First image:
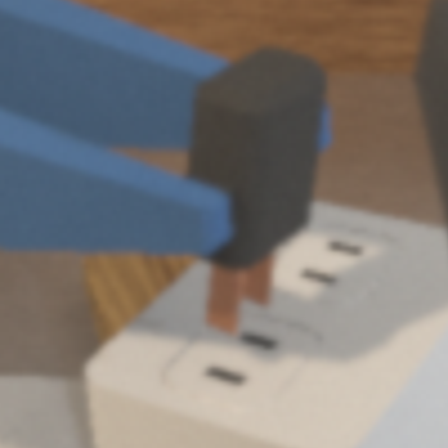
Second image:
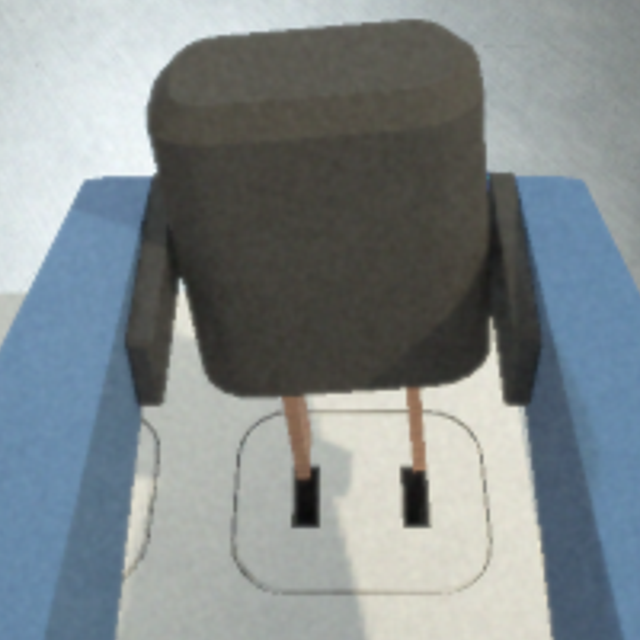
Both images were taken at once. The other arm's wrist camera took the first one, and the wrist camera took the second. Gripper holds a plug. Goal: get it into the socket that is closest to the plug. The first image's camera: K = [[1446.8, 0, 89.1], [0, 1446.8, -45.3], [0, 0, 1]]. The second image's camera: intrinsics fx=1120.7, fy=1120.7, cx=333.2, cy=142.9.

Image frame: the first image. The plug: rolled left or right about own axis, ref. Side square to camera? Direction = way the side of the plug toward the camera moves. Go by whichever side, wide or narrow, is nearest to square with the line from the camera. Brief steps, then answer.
Across its tip, its midline runs from (223, 309) to (252, 321)
Square to the camera, that would run from (221, 313) to (254, 317)
So it's rolled about 26° left
Answer: Left

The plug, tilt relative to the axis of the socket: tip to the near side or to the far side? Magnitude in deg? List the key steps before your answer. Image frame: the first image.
If it were straight, the plug would be seen about 58° from end-on
It's seen about 59° from end-on
Its tail end leans 59 - 58 = 1° to the far side, so its tip points to the near side
Answer: Near side, 1 deg

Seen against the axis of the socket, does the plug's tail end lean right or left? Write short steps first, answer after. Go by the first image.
Tip at (237, 315)
50 mm back along its center line: (263, 72)
If it were straight, that would be at (216, 74)
The difference has a component of 47.1 px right
At about 5.58 px/mm, that's 47.1 / 5.58 = 8.4 mm
Its tail end leans asin(8.4 / 50) = 10° that way, so its tip points left
Answer: Right
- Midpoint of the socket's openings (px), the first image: (242, 358)
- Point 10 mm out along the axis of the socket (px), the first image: (238, 313)
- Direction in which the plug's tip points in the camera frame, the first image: [-0.06, 0.95, 0.31]
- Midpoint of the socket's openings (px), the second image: (360, 496)
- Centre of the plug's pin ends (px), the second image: (361, 453)
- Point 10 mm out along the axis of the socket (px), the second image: (362, 448)
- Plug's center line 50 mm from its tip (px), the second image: (311, 66)
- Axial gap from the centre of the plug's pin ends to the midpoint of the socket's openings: 9.4 mm
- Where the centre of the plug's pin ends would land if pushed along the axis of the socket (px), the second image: (360, 497)
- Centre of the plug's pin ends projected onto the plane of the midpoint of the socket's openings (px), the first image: (241, 357)
